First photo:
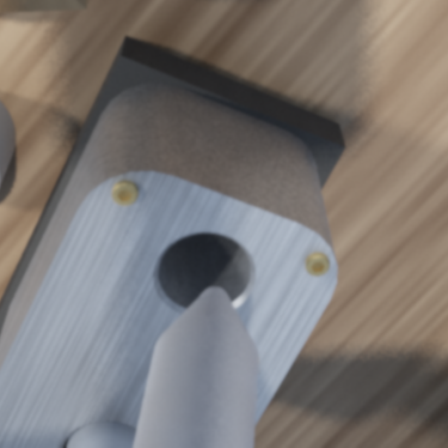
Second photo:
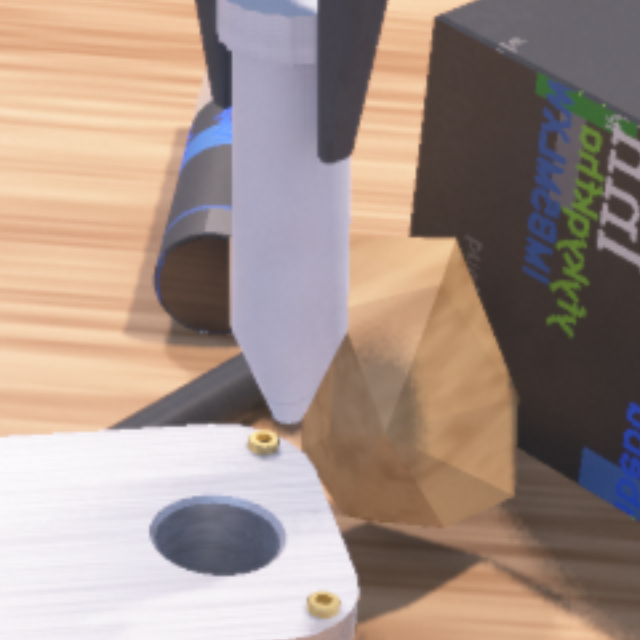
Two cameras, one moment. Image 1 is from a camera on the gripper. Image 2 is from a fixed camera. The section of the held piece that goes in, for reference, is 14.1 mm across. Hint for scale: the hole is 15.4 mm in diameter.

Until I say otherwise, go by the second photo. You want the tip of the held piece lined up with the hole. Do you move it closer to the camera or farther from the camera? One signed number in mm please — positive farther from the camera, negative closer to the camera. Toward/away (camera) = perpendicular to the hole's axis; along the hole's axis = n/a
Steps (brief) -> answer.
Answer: The second photo: tip at (288, 416), hole at (218, 534)
The first photo: tip at (215, 296), hole at (204, 275)
Let g be the gap along the axis, d the offset away from the second photo's camera, and s the offset to the right in the second photo
s ≈ 7.2 mm
In the second photo it looks 15.0 mm out along the axis: 0.81 g + 0.58 d - 0.01 s = 15.0
In the first photo it looks 2.9 mm out along the axis: 0.6 g - 0.51 d - 0.62 s = 2.9
Solving: g = 15.7 mm, d = 4.0 mm
=> -4.0
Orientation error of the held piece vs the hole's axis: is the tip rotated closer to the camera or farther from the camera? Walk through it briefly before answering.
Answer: If it were straight, the held piece would be seen about 56° from end-on
It's seen about 60° from end-on
Its tail end leans 60 - 56 = 4° farther from the camera, so its tip points closer to the camera
=> closer
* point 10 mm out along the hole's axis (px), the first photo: (204, 316)
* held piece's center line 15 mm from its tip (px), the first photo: (204, 372)
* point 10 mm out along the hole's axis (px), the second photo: (224, 467)
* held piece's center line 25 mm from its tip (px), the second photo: (290, 233)
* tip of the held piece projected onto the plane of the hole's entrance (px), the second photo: (278, 521)
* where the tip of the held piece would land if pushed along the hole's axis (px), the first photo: (214, 233)
